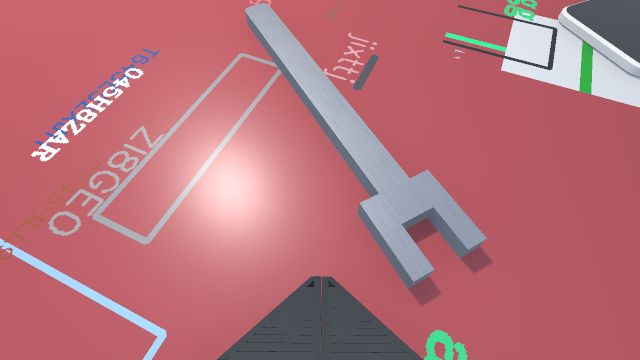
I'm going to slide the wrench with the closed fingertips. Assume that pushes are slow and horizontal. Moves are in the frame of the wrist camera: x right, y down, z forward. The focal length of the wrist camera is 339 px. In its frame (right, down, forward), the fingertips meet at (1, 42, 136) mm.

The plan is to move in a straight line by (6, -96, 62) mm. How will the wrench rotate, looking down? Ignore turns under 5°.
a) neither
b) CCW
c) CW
a

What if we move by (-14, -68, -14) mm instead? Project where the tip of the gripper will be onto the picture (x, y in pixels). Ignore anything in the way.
(281, 108)
